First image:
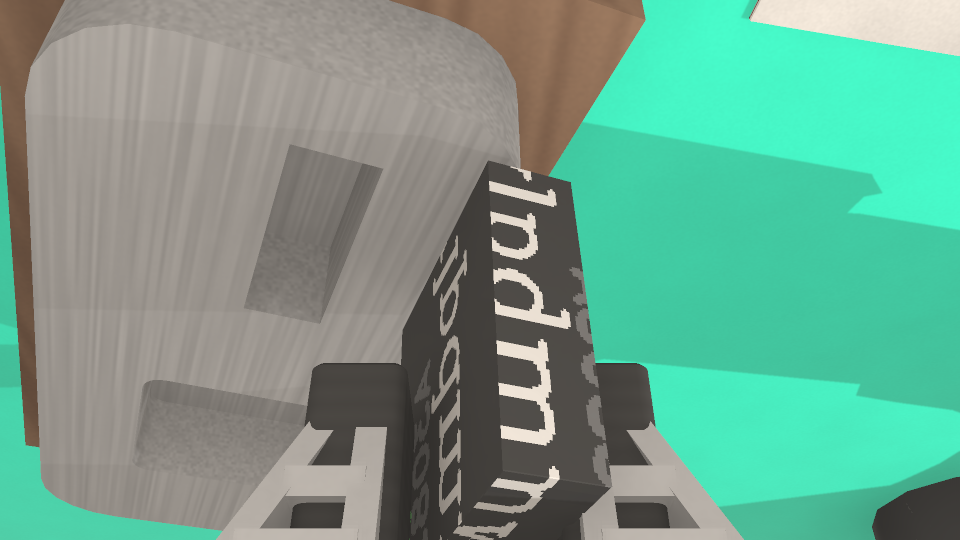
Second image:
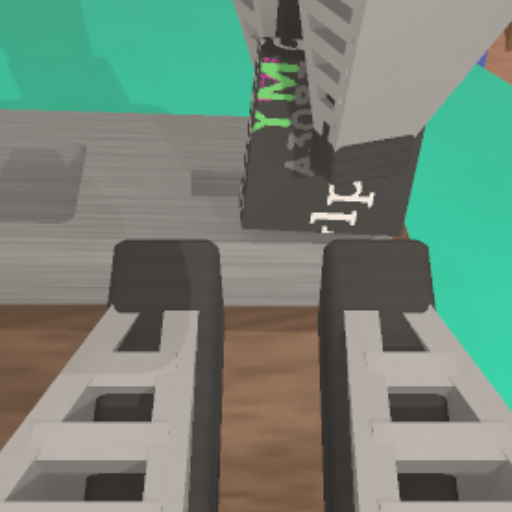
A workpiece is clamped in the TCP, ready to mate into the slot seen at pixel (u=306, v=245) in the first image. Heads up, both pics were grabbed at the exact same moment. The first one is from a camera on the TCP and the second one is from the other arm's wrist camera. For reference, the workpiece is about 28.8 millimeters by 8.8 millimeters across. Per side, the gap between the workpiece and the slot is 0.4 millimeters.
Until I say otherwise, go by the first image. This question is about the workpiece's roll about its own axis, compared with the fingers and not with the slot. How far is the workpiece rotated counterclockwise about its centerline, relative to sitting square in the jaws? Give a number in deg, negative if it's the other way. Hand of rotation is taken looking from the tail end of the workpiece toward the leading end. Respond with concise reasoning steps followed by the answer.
Across its leading end, its midline runs from (440, 253) to (515, 270)
Square in the fingers, that would run from (438, 263) to (518, 261)
So it's rolled about 20° clockwise
=> -20
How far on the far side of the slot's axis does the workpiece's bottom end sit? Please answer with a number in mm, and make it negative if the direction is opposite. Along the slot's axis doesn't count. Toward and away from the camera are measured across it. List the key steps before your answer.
The first image: leading end at (478, 262), slot at (306, 245)
The second image: leading end at (319, 219), slot at (265, 184)
Let g be the gap along the axis, d the offset away from the first image's camera, and s the offset to the right in the first image
s ≈ 19.1 mm
In the first image it looks -1.2 mm out along the axis: 0.78 g + 0.63 d - 0.08 s = -1.2
In the second image it looks 10.1 mm across the axis (right is positive): -0.94 d + 0.34 s = 10.1
Solving: g = 3.5 mm, d = -3.8 mm
=> -3.8
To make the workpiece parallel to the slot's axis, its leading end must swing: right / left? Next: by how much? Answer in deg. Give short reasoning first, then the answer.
Leading end at (478, 262)
30 mm back along its center line: (487, 522)
If it were straight, that would be at (478, 527)
The difference has a component of 7.0 px right
At about 11.35 px/mm, that's 7.0 / 11.35 = 0.6 mm
Its tail end leans asin(0.6 / 30) = 1° that way, so its leading end points left
=> right, 1°
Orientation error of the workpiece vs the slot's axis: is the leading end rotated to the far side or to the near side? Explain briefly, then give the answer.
If it were straight, the workpiece would be seen about 51° from end-on
It's seen about 49° from end-on
Its tail end leans 51 - 49 = 2° to the near side, so its leading end points to the far side
=> far side
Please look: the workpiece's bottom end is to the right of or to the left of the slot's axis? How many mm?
right, 19.1 mm
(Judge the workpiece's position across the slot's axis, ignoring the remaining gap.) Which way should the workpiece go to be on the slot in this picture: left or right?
left
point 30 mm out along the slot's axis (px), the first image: (265, 495)
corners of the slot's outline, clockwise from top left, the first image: (289, 144), (383, 168), (319, 323), (243, 308)
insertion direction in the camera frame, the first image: [0.00, -0.78, 0.62]
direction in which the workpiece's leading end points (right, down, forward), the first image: [-0.03, -0.76, 0.65]
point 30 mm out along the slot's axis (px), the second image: (277, 44)
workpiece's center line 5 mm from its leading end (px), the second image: (322, 195)
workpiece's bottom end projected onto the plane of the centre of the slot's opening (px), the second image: (317, 235)
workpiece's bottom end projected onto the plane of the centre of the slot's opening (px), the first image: (478, 237)
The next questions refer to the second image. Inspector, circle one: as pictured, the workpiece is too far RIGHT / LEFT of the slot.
Right
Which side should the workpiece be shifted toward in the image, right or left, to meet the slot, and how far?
Left, 10.7 mm
